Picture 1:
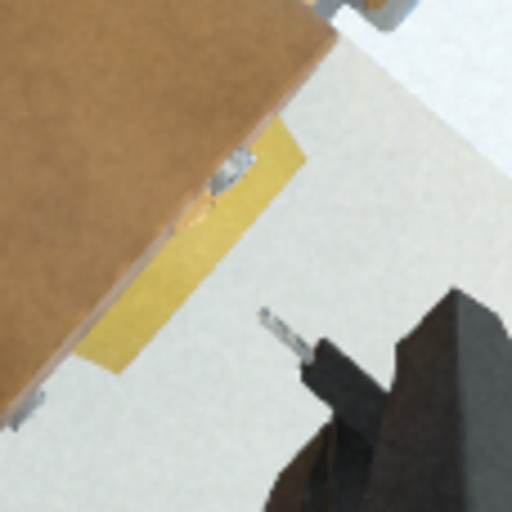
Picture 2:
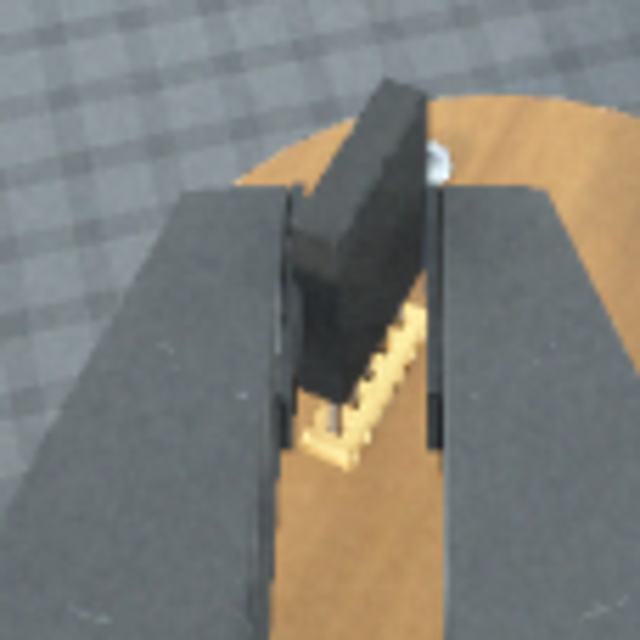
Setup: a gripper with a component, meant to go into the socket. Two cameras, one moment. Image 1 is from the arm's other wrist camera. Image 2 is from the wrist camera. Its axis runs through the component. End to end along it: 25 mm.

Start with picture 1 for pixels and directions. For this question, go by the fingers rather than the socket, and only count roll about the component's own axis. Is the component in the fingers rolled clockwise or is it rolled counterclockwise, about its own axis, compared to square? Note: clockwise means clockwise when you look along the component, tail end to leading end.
clockwise
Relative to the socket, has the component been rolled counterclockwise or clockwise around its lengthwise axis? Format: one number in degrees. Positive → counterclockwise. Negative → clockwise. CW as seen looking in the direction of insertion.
0
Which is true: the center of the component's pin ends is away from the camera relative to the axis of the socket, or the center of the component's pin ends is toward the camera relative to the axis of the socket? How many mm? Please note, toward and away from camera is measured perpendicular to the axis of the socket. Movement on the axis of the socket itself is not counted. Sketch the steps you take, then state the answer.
Picture 1: leading end at [261, 313], socket at [203, 215]
Picture 2: leading end at [367, 371], socket at [369, 373]
Let g be the gap along the axis, d the offset away from picture 1's camera, and s the offset downward in picture 1
s ≈ 3.1 mm
In picture 1 it looks 9.3 mm out along the axis: 1.0 g + 0.01 d = 9.3
In picture 2 it looks 0.1 mm out along the axis: 0.55 g + 0.71 d - 0.43 s = 0.1
Solving: g = 9.4 mm, d = -5.2 mm
=> toward, 5.2 mm
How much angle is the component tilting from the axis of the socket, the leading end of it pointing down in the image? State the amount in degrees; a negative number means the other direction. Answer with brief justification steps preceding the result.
Leading end at [261, 313]
10 mm back along its center line: [348, 389]
If it were straight, that would be at [348, 389]
The difference has a component of 0.0 px down in the image
At about 11.82 px/mm, that's 0.0 / 11.82 = 0.0 mm
Its tail end leans asin(0.0 / 10) = 0° that way
=> 0
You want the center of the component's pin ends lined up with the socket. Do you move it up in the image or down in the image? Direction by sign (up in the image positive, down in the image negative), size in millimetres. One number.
3.1
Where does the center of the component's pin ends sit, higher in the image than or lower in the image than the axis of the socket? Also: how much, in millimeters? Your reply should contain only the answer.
lower, 3.1 mm
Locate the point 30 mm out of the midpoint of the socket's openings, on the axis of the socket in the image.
[457, 436]
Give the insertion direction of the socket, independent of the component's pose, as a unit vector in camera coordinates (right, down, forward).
[-0.76, -0.65, 0.03]
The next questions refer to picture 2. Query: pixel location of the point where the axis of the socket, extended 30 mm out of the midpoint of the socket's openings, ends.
[362, 121]
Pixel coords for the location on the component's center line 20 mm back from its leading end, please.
[362, 200]
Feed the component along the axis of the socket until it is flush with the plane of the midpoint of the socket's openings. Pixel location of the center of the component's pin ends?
[369, 445]
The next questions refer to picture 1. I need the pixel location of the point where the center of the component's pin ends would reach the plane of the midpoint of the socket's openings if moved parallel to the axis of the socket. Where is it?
[179, 242]
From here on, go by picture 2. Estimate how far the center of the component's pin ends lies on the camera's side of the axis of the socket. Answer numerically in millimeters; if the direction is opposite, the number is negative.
6.1
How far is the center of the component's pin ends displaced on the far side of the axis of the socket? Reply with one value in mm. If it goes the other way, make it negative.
-6.1
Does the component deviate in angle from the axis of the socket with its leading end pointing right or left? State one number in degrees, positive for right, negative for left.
0
